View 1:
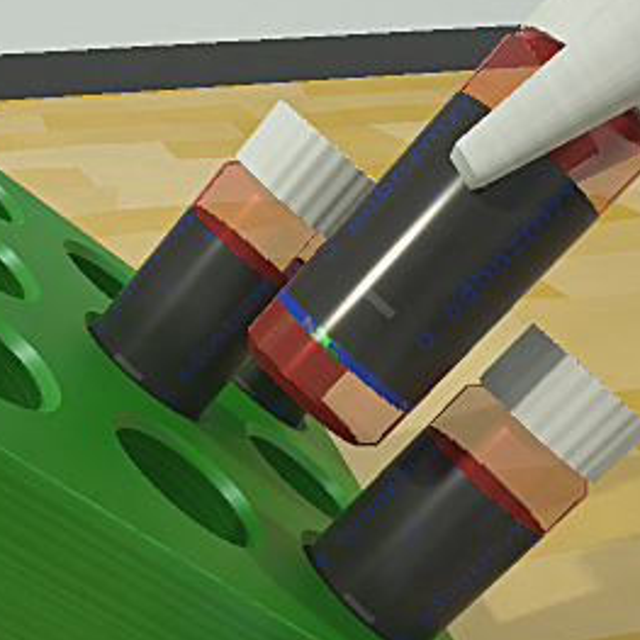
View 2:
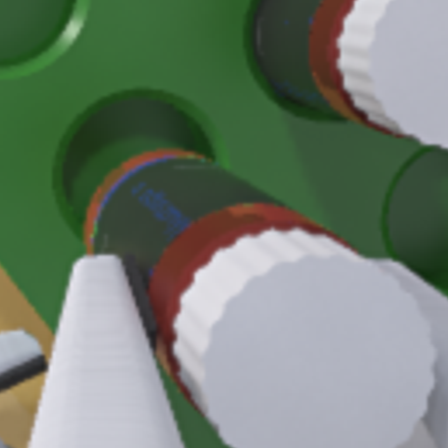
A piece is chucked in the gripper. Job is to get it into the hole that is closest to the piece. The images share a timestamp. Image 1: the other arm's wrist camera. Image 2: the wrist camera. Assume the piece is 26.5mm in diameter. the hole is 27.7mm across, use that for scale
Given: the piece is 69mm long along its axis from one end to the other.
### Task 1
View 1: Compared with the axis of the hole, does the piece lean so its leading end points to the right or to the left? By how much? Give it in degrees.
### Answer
0°

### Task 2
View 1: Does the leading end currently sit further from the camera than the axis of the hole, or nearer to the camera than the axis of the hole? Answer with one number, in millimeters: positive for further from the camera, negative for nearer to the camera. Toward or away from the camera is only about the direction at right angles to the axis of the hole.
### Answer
-0.9

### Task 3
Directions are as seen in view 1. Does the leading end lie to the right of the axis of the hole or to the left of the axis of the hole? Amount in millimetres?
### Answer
Right, 4.6 mm

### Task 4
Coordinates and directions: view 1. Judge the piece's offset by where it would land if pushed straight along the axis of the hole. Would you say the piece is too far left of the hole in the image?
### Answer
No

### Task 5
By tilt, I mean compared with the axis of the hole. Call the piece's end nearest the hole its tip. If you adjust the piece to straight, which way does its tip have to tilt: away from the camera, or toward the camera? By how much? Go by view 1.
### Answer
Away from the camera, 2 degrees

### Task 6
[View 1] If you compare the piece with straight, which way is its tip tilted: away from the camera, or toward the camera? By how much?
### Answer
Toward the camera, 2 degrees

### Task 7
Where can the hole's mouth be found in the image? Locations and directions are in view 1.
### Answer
[190, 478]

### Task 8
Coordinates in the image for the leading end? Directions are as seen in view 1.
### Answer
[304, 395]

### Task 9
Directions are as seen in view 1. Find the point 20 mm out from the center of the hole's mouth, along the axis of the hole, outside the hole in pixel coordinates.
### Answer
[273, 385]

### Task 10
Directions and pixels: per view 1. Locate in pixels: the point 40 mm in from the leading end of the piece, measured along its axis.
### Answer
[498, 186]

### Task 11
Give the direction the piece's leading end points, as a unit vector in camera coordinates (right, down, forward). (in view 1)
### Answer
[-0.64, 0.71, 0.31]

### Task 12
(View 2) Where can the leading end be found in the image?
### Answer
[164, 228]

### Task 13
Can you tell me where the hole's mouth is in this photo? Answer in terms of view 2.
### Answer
[141, 176]

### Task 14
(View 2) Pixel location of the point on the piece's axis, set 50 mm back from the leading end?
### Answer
[263, 318]

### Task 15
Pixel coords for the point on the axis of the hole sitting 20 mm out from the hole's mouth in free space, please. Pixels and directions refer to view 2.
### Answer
[163, 197]

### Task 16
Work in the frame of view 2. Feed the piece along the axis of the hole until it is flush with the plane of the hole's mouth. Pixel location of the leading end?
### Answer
[140, 201]

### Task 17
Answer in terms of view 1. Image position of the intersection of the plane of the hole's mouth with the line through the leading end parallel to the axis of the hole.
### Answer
[210, 498]

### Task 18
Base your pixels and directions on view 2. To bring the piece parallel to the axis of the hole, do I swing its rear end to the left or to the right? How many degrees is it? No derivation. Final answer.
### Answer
Left, 2°

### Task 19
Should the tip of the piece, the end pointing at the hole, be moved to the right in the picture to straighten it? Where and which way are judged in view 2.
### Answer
Yes
